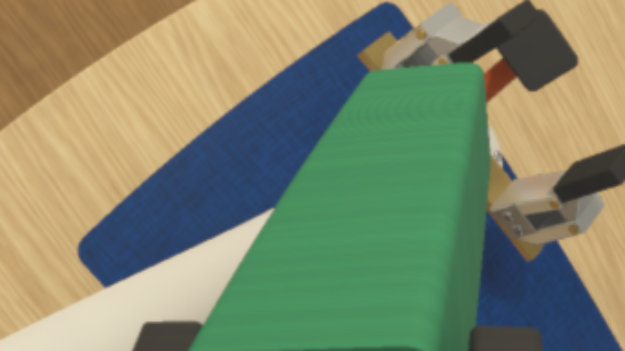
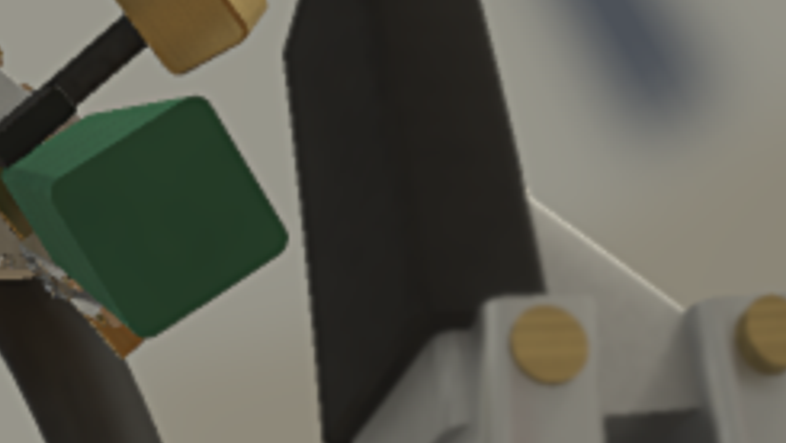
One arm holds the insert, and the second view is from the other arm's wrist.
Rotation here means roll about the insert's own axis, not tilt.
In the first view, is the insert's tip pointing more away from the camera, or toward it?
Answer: Away
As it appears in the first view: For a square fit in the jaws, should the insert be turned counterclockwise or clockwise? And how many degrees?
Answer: Clockwise, 8.0°
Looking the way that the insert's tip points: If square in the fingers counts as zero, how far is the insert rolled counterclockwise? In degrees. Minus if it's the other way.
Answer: +8.0
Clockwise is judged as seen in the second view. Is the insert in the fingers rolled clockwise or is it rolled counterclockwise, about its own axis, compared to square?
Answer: Clockwise
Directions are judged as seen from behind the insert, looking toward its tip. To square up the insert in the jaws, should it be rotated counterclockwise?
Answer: No
